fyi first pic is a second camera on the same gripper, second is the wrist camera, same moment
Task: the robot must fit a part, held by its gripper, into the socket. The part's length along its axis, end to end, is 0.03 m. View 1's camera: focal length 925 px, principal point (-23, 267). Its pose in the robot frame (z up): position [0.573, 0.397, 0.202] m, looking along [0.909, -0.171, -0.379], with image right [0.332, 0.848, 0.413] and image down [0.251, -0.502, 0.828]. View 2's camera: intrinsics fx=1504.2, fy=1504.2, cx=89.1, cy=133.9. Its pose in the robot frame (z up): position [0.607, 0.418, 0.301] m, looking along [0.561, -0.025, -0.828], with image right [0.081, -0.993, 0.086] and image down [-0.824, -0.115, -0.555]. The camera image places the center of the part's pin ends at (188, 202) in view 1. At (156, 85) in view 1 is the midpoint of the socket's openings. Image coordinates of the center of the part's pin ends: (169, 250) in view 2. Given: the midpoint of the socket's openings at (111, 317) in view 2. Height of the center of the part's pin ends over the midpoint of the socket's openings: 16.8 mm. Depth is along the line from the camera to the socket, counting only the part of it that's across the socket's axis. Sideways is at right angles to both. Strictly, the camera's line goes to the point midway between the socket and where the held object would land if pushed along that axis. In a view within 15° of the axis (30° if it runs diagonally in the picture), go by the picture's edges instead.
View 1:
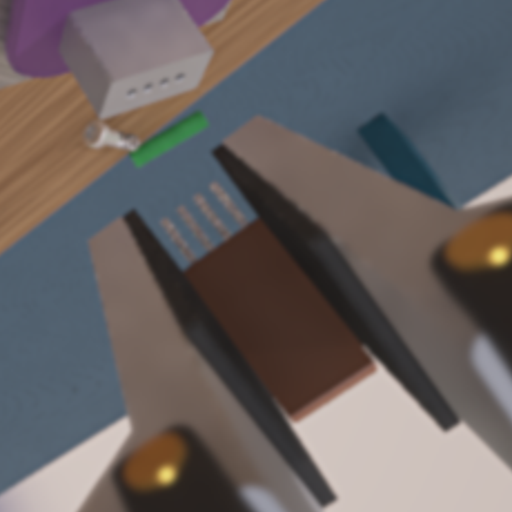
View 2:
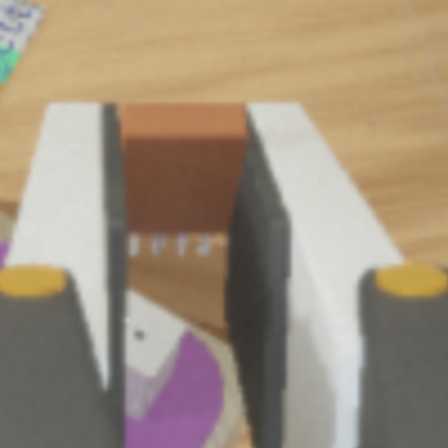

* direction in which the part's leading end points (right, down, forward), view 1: [-0.44, -0.75, 0.49]
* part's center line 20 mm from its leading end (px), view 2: (178, 168)
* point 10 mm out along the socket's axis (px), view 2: (120, 276)
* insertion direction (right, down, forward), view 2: [-0.09, 0.55, 0.83]
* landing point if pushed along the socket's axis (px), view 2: (150, 321)
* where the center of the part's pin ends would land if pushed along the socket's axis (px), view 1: (126, 103)
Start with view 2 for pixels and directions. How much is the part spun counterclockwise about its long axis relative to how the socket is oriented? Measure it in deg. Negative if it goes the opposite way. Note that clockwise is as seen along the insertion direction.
32
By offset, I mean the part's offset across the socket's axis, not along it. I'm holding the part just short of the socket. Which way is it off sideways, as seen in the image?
Right.
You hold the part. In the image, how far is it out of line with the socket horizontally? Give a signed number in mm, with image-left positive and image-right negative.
-4.5 mm
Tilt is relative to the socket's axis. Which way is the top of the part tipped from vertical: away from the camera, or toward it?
toward
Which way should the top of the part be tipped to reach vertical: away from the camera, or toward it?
away
